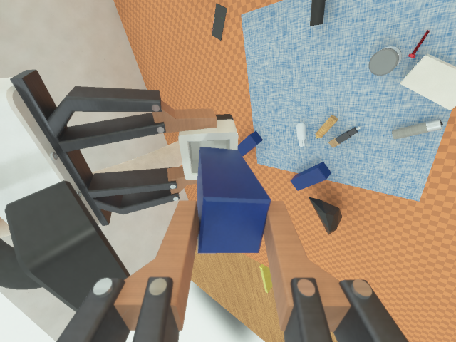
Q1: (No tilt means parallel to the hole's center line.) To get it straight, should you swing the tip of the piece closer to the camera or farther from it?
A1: closer

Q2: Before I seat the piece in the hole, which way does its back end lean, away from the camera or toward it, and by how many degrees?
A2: Toward the camera, by 17 degrees.

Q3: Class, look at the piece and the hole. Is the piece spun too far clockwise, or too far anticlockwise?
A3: clockwise

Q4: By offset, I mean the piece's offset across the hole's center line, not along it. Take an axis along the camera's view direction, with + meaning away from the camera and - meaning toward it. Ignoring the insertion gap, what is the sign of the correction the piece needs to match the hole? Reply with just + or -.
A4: -

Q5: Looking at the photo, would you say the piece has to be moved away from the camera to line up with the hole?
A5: No

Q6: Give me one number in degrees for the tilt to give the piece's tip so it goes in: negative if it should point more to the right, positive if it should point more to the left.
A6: -2°

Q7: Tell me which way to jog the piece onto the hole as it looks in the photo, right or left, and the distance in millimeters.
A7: Left, 4.7 millimeters

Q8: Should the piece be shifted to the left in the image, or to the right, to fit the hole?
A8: It should be shifted to the left.

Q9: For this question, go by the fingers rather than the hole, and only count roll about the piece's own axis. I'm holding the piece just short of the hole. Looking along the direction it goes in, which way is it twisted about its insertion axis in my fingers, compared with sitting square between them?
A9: Clockwise

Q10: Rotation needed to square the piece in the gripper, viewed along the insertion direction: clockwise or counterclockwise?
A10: Counterclockwise
